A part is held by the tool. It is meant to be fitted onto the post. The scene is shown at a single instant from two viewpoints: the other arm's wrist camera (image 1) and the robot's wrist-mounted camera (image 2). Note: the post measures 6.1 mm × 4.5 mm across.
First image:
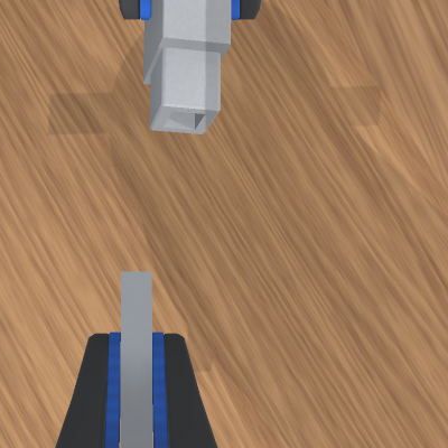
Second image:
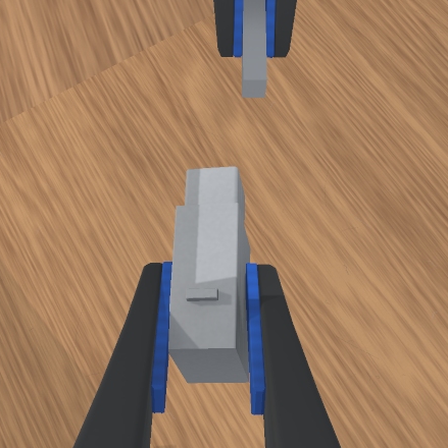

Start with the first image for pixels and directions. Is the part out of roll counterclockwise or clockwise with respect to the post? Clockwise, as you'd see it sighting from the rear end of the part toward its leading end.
Counterclockwise
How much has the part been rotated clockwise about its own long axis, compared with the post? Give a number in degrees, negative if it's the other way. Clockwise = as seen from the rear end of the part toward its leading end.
-10
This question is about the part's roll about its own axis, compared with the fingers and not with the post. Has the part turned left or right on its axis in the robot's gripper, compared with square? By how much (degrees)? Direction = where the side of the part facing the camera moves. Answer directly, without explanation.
Right, 10°
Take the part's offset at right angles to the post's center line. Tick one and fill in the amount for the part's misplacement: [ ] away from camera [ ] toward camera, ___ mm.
Toward camera, 5 mm
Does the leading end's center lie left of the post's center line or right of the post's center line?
Right
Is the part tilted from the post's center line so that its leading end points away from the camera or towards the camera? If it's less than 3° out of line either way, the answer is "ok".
Away
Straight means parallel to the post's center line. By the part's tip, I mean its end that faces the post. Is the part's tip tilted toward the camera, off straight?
No.
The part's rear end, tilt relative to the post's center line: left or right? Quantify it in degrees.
Right, 1°
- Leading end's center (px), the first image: (183, 120)
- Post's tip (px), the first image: (136, 277)
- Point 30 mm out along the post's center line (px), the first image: (136, 97)
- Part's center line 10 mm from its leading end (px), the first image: (184, 59)
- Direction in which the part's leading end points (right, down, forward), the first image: [-0.02, 0.98, -0.19]
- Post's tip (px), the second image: (254, 88)
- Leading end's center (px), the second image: (216, 182)
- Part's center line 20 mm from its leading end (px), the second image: (212, 287)
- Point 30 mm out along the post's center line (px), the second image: (256, 231)
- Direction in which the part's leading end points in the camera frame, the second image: [0.04, -0.87, 0.50]
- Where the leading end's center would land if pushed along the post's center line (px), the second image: (217, 72)
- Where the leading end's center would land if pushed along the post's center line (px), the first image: (186, 267)
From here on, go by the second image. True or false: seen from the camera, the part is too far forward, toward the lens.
True
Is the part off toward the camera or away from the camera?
toward the camera
